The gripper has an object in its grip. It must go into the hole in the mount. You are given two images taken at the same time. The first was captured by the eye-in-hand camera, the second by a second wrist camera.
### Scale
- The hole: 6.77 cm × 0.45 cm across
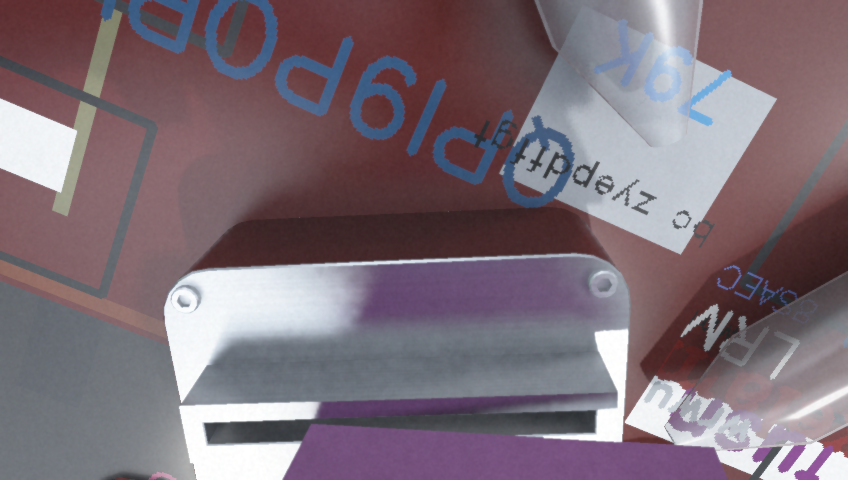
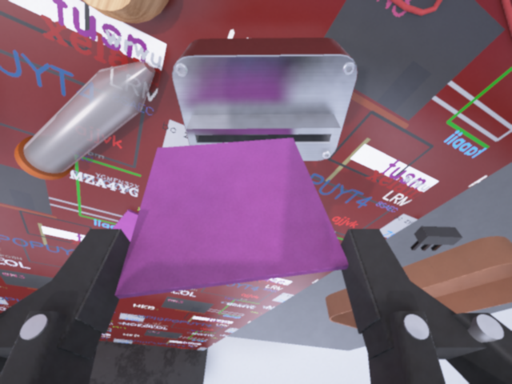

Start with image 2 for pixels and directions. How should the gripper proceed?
Tilt the object's rear end 7.5 degrees left, pivoting on its leading end. Shift the object 18 mm right and 2 mm towards the camera. Then slide it straight in.
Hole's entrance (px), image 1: (398, 428)
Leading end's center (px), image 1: (502, 440)
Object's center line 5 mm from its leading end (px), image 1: (501, 459)
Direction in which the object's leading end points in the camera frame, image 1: [0.15, -0.33, 0.93]
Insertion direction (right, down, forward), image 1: [0.03, -0.33, 0.94]
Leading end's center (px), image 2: (227, 144)
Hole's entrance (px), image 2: (263, 138)
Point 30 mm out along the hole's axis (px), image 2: (264, 179)
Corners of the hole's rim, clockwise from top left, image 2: (195, 135), (331, 134), (329, 142), (196, 143)
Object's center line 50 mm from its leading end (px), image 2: (233, 228)
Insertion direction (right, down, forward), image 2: [0.00, -0.71, 0.70]
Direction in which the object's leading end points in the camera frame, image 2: [-0.13, -0.70, 0.70]
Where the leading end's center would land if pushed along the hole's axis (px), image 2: (228, 139)
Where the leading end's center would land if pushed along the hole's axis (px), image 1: (500, 424)
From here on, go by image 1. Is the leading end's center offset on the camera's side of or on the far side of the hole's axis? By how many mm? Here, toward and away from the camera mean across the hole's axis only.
Camera's side, 1 mm
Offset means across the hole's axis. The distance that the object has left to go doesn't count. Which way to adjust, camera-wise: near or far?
Far.
